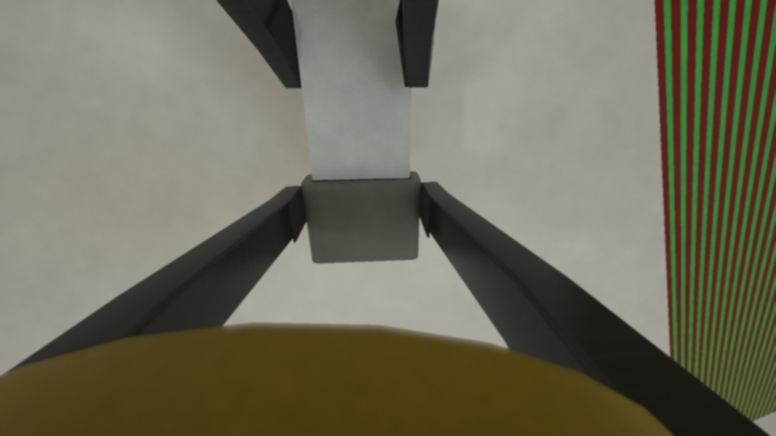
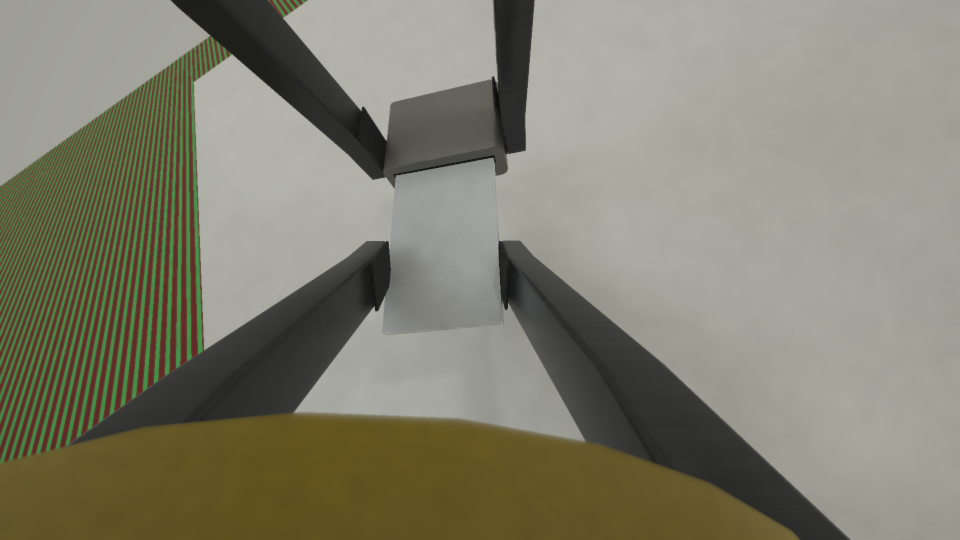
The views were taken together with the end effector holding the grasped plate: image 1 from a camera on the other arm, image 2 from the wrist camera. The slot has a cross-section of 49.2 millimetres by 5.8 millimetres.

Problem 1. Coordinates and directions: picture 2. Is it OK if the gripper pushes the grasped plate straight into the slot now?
Yes. It's lined up and straight, so guide it straight in.
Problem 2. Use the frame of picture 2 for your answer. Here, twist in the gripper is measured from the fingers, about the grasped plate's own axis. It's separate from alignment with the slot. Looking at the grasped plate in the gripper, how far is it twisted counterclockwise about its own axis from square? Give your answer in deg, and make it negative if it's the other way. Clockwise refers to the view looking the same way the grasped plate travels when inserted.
16
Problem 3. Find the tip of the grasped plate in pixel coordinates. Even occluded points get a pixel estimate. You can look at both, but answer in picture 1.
(361,178)
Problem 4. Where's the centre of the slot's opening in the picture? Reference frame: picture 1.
(362,178)
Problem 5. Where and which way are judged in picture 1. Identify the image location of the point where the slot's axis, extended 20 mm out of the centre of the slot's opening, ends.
(359,137)
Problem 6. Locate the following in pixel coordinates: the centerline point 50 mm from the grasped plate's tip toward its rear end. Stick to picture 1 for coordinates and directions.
(356,64)
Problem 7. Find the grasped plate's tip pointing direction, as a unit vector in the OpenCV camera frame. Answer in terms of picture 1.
[0.01, 0.91, 0.41]
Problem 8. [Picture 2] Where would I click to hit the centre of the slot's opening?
(443,169)
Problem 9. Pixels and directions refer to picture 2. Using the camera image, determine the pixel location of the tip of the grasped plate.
(444,169)
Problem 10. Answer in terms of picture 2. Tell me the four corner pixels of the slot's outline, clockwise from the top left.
(392,174), (494,154), (496,163), (397,181)
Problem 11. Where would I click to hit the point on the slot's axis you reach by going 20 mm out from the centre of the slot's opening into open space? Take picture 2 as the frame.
(443,204)
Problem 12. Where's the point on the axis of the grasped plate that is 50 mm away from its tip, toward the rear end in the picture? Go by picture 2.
(442,265)
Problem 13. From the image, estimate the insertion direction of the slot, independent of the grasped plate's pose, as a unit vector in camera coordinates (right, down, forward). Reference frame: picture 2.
[-0.03, -0.90, 0.43]
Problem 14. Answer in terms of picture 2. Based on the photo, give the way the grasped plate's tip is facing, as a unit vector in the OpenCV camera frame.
[-0.03, -0.90, 0.43]
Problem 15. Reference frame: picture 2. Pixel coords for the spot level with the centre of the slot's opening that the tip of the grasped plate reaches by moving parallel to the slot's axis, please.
(444,168)
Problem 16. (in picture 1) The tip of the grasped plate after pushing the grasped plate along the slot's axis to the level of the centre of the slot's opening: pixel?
(361,178)
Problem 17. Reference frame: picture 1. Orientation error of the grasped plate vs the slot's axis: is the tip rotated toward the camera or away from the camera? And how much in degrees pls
0°
